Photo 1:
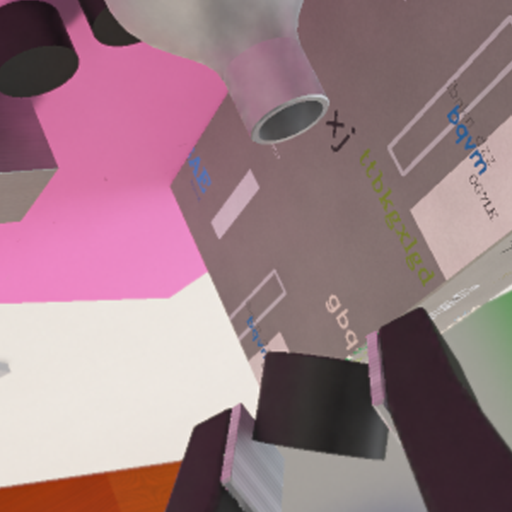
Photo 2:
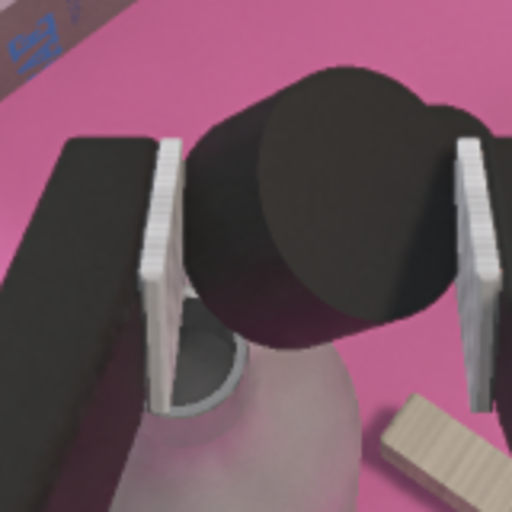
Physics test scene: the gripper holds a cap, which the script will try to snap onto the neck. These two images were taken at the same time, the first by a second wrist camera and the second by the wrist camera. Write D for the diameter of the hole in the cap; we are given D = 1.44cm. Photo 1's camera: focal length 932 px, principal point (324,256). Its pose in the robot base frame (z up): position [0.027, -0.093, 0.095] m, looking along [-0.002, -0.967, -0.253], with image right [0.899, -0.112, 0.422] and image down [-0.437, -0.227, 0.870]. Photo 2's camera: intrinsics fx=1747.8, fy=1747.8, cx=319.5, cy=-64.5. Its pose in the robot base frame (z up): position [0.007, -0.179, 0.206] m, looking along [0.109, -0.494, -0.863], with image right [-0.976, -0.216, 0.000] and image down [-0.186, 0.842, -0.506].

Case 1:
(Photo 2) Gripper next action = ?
Swing the cap's rear end 32° to the left and 12° away from the viewer, pivoting on its leading end. Shift the cap 10 mm to the left and 3 mm away from the viewer. Then guide it straight on.
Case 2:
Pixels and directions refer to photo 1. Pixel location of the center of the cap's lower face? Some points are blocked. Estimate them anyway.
(331,361)
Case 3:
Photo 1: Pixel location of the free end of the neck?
(290,121)
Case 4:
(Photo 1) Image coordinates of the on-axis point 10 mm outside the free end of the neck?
(318,176)
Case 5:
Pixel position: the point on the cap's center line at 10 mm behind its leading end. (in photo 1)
(320,431)
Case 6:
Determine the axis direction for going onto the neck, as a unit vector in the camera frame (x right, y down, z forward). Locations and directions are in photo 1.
[-0.42, -0.87, 0.25]
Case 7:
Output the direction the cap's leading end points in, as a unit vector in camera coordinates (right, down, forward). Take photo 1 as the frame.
[0.15, -0.97, 0.17]
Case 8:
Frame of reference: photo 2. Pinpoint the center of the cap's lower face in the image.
(276,228)
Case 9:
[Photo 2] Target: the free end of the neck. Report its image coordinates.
(180,350)
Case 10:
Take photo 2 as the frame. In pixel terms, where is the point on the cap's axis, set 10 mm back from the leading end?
(348,198)
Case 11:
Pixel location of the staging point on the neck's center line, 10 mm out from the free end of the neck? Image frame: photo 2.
(172,317)
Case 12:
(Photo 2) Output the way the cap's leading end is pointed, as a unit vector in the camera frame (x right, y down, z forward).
[-0.55, 0.35, 0.76]
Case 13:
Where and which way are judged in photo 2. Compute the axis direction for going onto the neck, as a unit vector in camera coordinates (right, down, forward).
[0.00, 0.51, 0.86]
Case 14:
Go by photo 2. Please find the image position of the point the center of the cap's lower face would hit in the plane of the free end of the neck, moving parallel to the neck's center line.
(284,362)
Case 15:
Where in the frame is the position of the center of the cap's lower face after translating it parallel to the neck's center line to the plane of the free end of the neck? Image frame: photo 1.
(232,152)
